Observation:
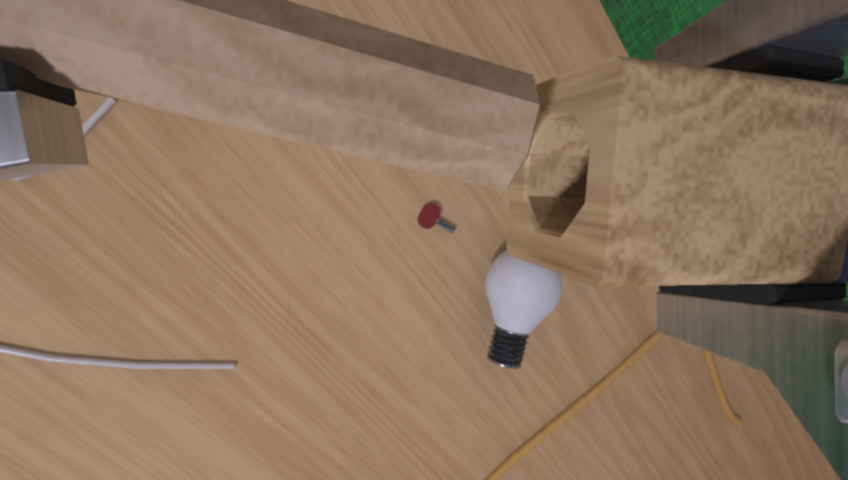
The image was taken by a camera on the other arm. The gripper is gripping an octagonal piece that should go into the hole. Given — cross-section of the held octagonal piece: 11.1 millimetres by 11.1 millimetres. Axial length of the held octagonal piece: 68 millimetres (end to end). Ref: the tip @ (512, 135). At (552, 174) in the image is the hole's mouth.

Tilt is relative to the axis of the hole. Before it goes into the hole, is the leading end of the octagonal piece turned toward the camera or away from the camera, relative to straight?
toward
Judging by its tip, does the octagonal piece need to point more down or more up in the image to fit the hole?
up
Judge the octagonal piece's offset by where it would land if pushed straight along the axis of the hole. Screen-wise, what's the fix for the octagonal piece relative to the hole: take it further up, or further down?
Take it further down on the screen.
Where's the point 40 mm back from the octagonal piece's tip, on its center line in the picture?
(65, 15)
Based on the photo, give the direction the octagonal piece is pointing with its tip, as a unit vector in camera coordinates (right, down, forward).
[0.95, 0.20, 0.22]
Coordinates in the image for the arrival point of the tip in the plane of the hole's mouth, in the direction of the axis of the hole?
(556, 138)
